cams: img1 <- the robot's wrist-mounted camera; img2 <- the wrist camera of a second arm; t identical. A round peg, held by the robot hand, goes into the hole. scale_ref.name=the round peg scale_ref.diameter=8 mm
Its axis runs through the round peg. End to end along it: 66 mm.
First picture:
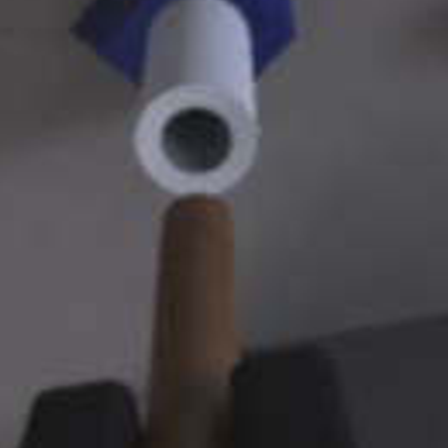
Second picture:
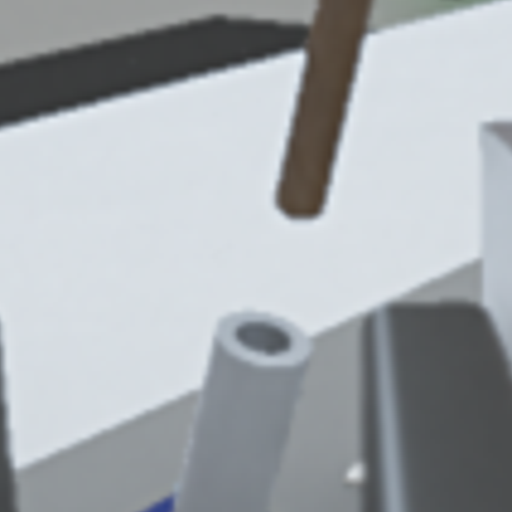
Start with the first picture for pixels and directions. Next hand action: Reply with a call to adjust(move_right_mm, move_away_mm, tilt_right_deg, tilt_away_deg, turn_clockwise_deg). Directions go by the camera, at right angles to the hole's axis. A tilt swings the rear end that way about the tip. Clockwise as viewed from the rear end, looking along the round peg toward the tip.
adjust(-0.4, -0.4, 0, 1, 0)
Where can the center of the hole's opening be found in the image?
(196, 141)
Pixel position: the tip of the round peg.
(197, 221)
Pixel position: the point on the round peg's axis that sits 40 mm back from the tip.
(191, 424)
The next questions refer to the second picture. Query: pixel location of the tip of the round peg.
(297, 213)
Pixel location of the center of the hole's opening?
(263, 337)
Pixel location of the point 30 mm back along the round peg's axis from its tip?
(340, 25)
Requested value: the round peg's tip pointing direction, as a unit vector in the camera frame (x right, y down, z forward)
[-0.19, 0.89, 0.40]
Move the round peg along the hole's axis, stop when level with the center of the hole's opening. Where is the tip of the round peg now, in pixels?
(266, 337)
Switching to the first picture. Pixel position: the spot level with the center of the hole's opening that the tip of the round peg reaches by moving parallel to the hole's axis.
(199, 144)
